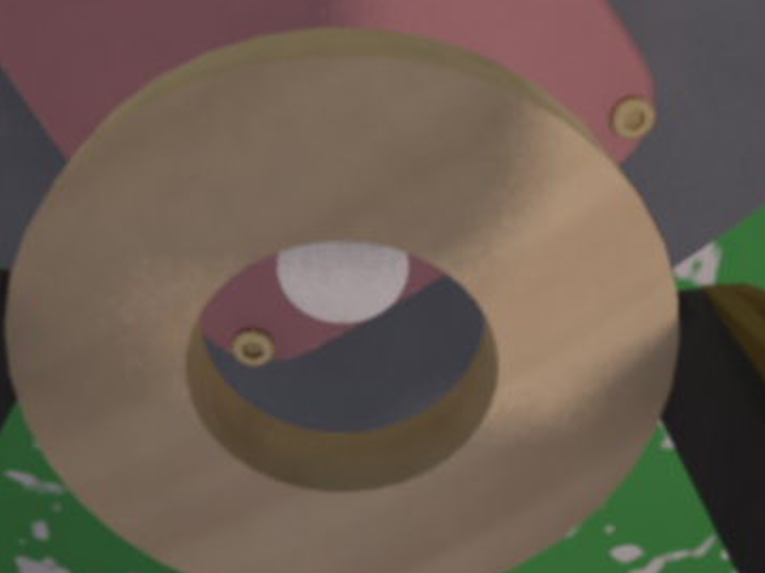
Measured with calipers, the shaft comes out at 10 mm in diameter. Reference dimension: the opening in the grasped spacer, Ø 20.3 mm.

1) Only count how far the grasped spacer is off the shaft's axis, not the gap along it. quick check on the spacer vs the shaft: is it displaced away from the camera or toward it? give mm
away from the camera, 1.2 mm
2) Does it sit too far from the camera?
Yes.
